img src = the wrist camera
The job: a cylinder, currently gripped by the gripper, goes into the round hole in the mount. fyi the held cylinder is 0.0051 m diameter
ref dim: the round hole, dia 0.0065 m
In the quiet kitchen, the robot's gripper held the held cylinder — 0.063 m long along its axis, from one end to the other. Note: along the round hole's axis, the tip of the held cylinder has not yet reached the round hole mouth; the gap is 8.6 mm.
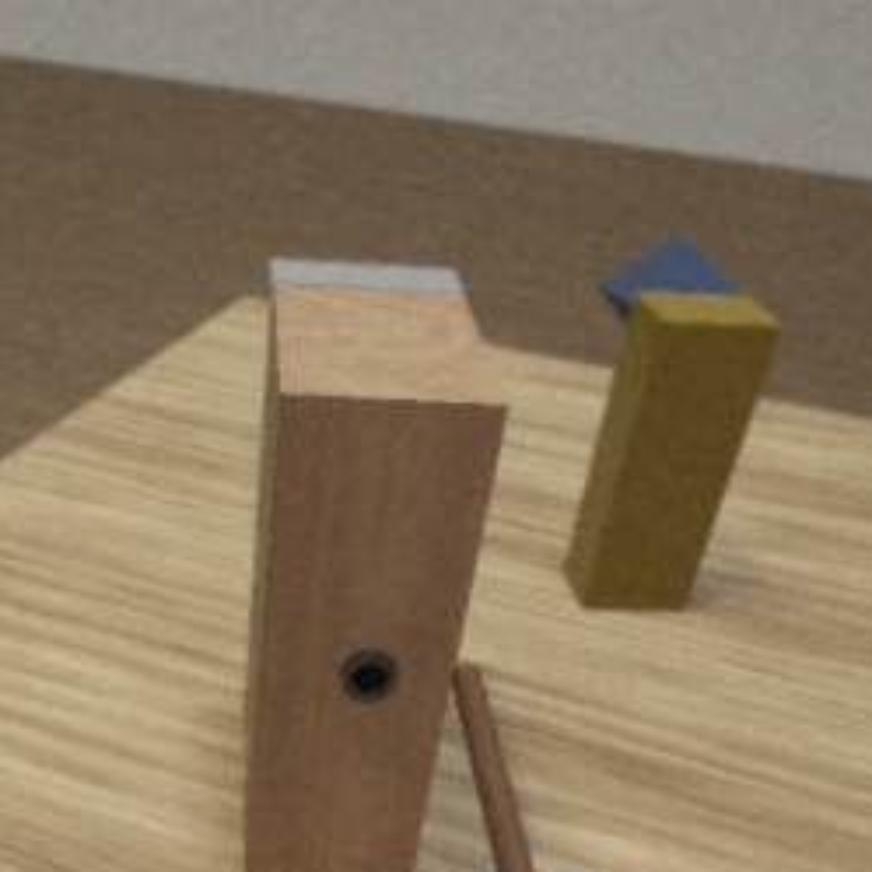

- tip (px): [465, 676]
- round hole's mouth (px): [369, 680]
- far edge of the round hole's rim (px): [373, 694]
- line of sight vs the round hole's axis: 35 degrees
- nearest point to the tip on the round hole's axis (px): [373, 709]
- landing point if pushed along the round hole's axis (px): [458, 648]
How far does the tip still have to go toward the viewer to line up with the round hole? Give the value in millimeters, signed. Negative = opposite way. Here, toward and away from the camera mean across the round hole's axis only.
-2.8
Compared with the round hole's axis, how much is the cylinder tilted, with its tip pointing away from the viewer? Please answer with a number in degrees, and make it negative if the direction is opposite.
0
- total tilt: 0 degrees
